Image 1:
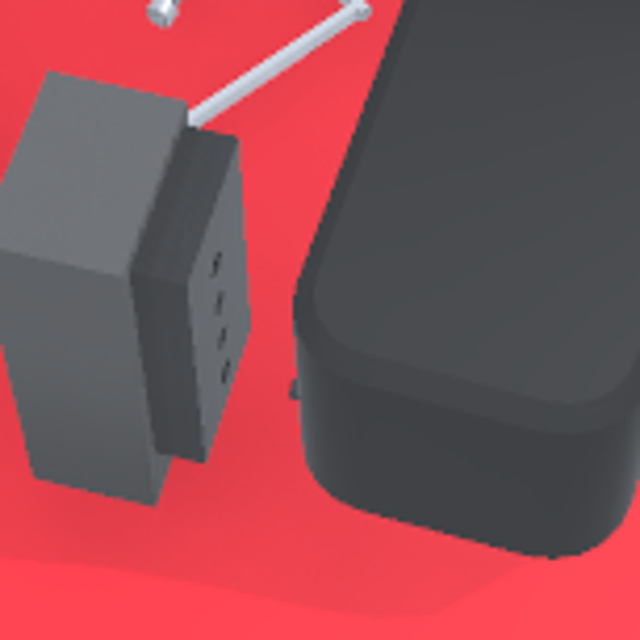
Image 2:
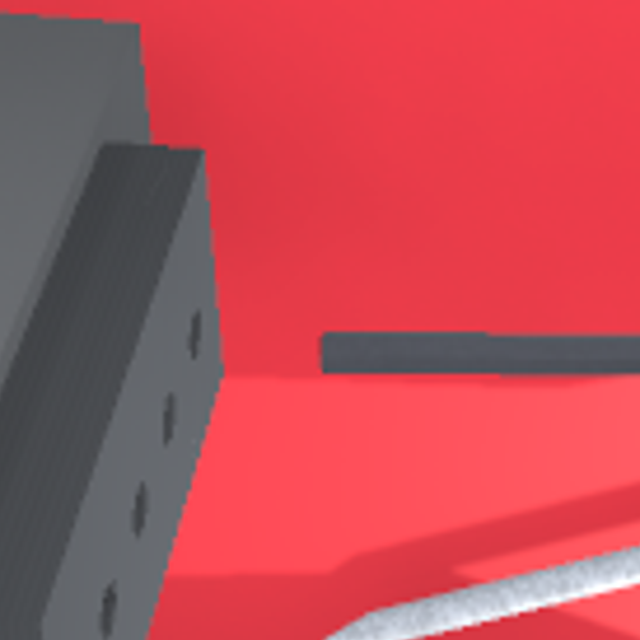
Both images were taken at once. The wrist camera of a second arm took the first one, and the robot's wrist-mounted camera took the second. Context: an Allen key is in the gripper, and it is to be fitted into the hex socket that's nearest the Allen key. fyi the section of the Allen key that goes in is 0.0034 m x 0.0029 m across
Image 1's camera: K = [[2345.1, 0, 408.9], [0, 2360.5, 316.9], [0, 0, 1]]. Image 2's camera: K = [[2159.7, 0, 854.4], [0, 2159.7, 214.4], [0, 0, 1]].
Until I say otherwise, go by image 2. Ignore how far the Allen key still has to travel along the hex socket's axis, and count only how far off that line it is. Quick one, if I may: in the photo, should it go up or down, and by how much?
Up, 0.7 mm

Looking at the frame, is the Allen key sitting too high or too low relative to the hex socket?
Too low

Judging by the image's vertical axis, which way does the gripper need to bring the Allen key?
Up

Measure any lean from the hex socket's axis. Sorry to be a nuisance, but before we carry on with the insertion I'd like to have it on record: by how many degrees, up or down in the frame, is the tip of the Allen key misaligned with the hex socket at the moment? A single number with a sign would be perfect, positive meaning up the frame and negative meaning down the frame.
-3°

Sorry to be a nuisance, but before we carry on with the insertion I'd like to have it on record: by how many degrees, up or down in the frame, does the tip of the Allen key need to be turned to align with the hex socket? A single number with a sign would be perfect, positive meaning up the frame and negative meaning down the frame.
+3°
